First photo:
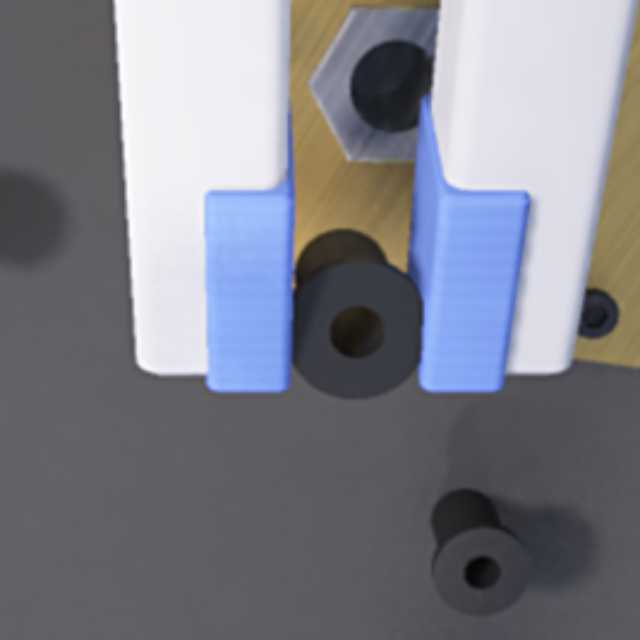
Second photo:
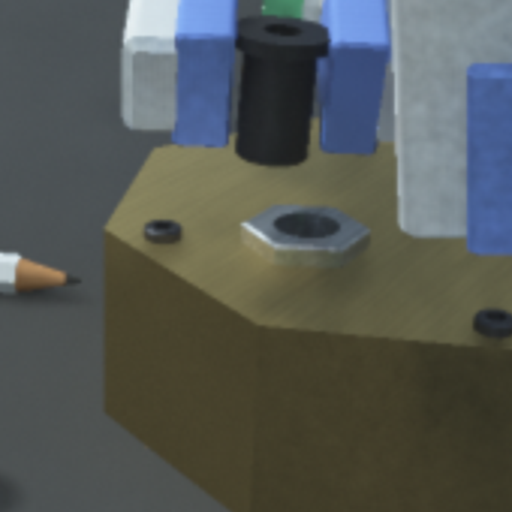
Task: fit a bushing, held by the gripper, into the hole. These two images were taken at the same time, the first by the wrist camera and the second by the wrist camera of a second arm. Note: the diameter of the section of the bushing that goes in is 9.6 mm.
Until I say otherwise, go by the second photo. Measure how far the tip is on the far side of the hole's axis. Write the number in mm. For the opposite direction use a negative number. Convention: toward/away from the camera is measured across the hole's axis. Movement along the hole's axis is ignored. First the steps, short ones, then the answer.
Tip at (271, 153), hole at (306, 225)
Gap along the axis ≈ 16.3 mm
Pushed straight in, it lands at (264, 268)
Its miss has a component of 46.1 px nearer to the camera
Scale that way ≈ 2.79 px/mm
Offset = 46.1 / 2.79 = 16.5 mm
So: -16.5
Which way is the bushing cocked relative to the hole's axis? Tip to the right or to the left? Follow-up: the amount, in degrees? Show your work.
Tip at (271, 153)
10 mm back along its center line: (278, 79)
If it were straight, that would be at (276, 78)
The difference has a component of 1.9 px to the right
At about 7.88 px/mm, that's 1.9 / 7.88 = 0.2 mm
Its rear end leans asin(0.2 / 10) = 1° that way, so its tip points to the left
So: 1° left
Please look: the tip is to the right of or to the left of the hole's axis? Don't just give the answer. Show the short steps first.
Tip at (271, 153), hole at (306, 225)
Gap along the axis ≈ 16.3 mm
Pushed straight in, it lands at (264, 268)
Its miss has a component of 39.4 px to the left
Scale that way ≈ 7.18 px/mm
Offset = 39.4 / 7.18 = 5.5 mm
So: Left
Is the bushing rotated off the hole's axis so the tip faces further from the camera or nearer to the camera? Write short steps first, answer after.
If it were straight, the bushing would be seen about 71° from end-on
It's seen about 69° from end-on
Its rear end leans 71 - 69 = 2° nearer to the camera, so its tip points further from the camera
So: Further
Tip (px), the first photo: (341, 274)
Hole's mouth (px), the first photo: (395, 86)
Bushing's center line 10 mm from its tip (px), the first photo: (350, 308)
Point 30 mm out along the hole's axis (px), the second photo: (322, 23)
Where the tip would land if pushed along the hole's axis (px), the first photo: (332, 235)
